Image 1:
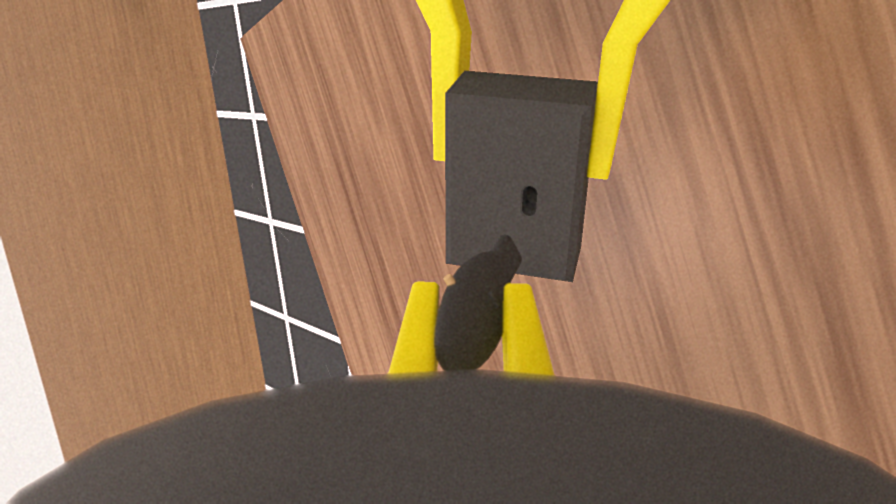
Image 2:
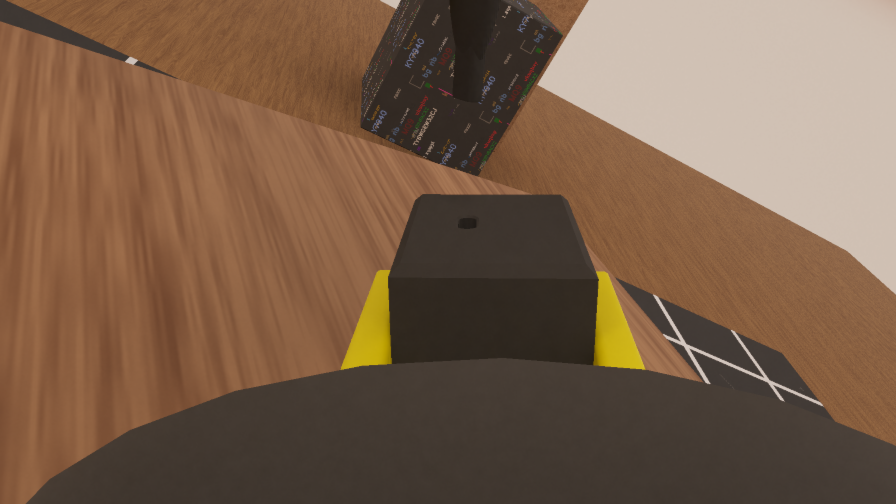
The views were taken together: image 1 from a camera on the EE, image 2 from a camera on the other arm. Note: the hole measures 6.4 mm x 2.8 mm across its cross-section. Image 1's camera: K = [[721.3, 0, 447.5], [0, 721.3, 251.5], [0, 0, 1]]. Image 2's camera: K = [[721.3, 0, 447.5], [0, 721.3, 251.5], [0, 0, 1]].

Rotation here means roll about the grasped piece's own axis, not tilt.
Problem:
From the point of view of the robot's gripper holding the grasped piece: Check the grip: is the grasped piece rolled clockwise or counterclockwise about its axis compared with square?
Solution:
Counterclockwise
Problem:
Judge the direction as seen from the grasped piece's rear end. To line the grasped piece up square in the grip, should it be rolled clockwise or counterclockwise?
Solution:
Clockwise
